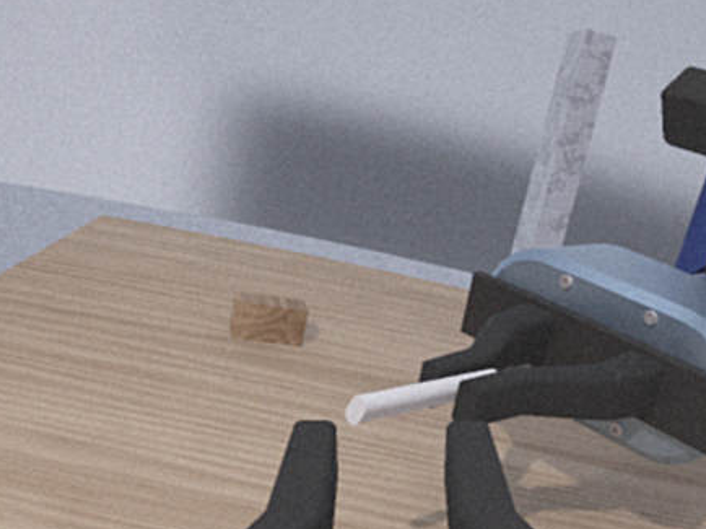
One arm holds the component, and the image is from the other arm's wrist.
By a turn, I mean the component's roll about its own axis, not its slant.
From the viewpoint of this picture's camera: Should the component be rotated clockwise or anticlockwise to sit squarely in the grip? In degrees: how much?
anticlockwise, 24°
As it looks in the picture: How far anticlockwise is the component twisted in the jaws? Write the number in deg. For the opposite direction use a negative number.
-24
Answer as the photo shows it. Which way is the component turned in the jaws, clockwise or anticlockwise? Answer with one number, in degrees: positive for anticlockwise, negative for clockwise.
-24
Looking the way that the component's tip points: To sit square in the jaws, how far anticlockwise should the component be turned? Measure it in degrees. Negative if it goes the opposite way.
-24
